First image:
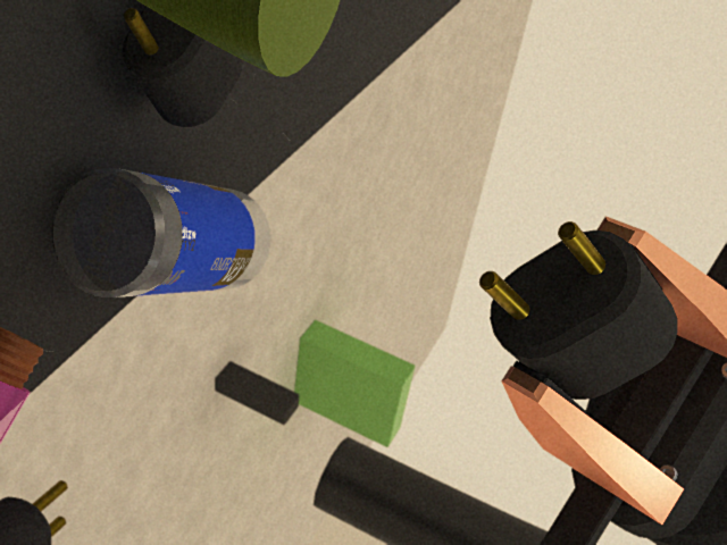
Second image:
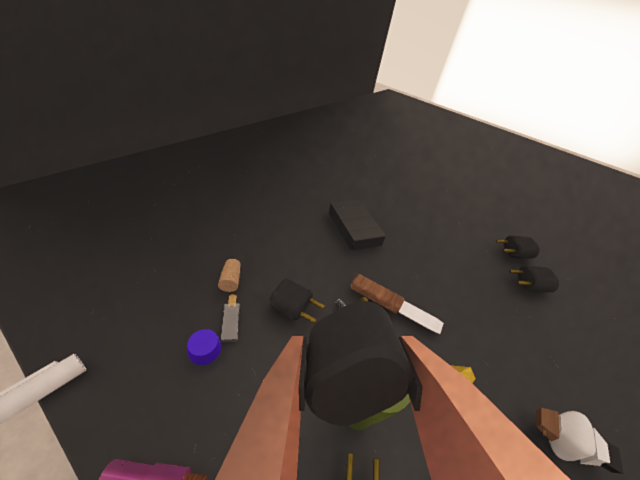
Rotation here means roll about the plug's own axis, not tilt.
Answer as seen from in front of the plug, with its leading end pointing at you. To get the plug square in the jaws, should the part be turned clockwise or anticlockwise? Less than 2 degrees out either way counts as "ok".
Anticlockwise
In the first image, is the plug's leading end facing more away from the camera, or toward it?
Toward
